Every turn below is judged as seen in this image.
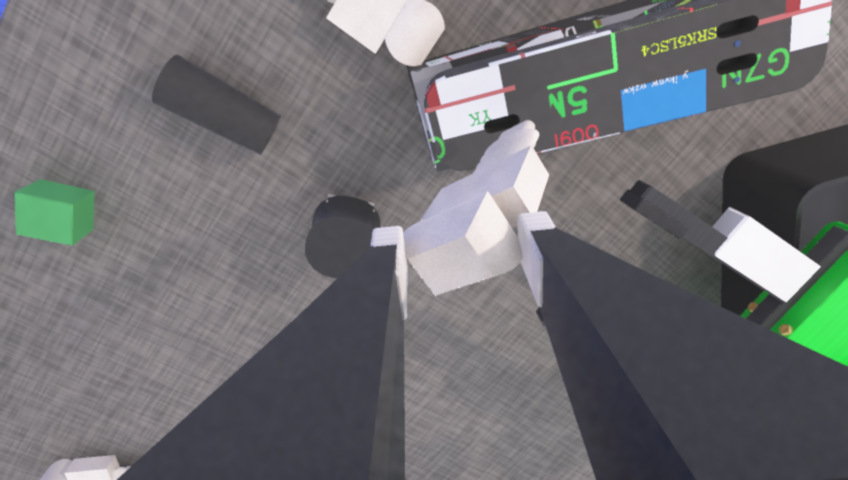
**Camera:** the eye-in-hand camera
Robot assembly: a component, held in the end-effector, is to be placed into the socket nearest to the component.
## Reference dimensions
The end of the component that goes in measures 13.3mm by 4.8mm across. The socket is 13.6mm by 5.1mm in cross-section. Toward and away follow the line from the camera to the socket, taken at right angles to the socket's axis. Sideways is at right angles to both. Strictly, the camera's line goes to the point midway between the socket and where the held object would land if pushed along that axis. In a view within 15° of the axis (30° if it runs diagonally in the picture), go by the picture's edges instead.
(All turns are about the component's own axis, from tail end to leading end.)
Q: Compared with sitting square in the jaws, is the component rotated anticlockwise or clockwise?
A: anticlockwise
